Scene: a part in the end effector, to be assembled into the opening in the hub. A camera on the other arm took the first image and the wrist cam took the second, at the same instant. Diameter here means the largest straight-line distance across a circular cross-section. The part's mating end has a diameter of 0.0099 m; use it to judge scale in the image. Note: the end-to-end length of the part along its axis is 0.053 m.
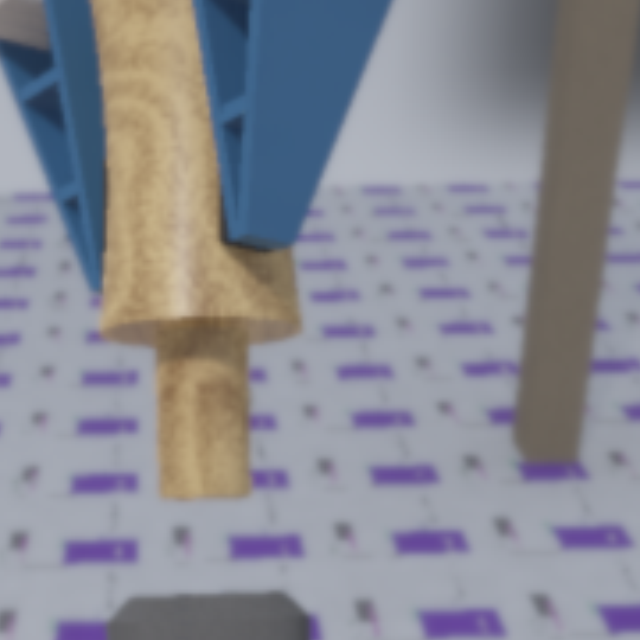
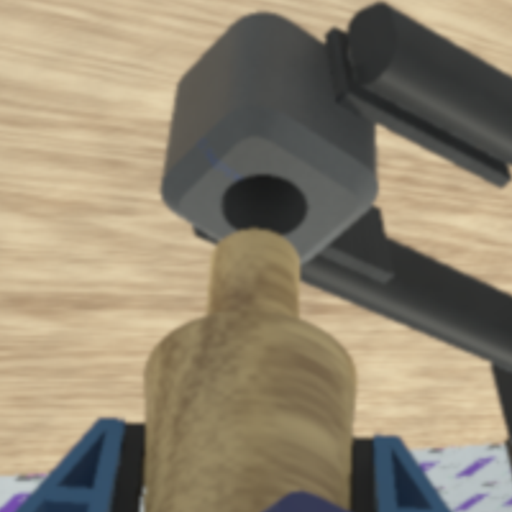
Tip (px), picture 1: (205, 498)
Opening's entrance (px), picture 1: (202, 594)
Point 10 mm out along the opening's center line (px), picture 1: (198, 498)
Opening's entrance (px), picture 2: (264, 206)
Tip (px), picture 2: (254, 260)
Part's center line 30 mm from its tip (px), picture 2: (246, 493)
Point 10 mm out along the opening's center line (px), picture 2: (260, 268)
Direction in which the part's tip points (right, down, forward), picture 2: [0.01, -0.61, 0.79]
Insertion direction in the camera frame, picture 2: [0.04, -0.61, 0.79]
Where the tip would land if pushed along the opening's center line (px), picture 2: (259, 198)
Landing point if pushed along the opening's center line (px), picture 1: (208, 593)

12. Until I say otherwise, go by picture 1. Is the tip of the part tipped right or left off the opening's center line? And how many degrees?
Left, 1 degree

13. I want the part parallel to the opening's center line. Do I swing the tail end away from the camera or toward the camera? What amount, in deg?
Away, 1 degree

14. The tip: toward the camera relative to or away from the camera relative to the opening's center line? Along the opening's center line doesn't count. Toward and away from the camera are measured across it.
Away

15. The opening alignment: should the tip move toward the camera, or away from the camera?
Toward

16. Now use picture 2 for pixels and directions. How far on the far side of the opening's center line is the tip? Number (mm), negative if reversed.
-1.3
